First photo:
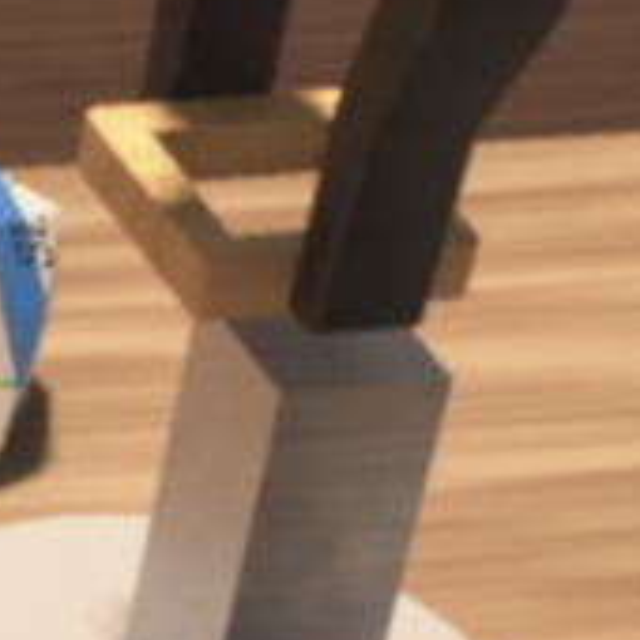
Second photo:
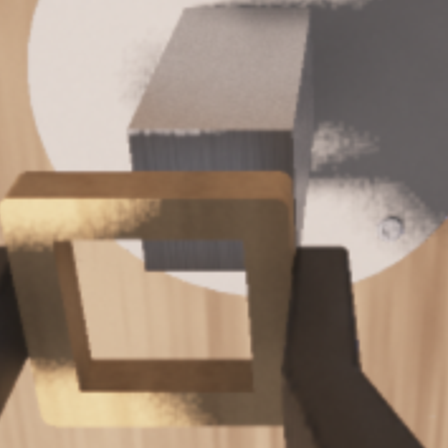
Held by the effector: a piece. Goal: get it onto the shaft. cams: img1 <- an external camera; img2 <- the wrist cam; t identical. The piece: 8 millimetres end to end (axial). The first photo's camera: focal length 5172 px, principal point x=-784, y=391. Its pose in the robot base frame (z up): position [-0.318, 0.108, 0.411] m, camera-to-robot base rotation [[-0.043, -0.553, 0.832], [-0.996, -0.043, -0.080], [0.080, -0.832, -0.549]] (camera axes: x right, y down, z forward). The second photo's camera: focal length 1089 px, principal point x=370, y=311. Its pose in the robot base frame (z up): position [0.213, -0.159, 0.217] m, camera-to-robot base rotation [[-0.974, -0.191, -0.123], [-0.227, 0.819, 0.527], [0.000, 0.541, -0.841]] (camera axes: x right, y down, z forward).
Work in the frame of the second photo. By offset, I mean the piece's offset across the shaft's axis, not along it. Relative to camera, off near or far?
Far
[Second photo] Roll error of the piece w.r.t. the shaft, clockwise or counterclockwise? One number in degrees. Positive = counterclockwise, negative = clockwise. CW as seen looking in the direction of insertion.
0
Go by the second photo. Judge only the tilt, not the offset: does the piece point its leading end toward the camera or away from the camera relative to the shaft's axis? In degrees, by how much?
0 degrees
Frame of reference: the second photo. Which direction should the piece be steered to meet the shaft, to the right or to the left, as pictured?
It should be steered to the right.
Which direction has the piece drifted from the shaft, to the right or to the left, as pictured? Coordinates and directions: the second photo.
It has drifted to the left.
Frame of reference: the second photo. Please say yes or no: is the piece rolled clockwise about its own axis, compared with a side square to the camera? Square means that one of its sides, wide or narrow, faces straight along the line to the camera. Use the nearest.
no
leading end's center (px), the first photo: x=268, y=231
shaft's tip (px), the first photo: x=325, y=334
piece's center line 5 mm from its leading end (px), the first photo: x=275, y=197
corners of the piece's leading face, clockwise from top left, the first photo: x=71, y=165, x=337, y=144, x=470, y=299, x=194, y=324
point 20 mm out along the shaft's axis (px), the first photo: x=357, y=197
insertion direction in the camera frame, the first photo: [-0.08, 0.83, 0.55]
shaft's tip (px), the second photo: x=215, y=203
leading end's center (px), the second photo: x=167, y=288
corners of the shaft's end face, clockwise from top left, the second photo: x=126, y=129, x=292, y=129, x=298, y=271, x=145, y=271
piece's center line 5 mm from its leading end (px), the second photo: x=161, y=307
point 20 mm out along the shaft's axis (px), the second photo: x=198, y=271
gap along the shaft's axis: 12.0 mm
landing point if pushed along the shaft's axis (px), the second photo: x=179, y=247
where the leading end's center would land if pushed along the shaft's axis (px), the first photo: x=249, y=312
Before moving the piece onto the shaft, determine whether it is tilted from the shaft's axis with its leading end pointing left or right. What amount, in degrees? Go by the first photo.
0 degrees
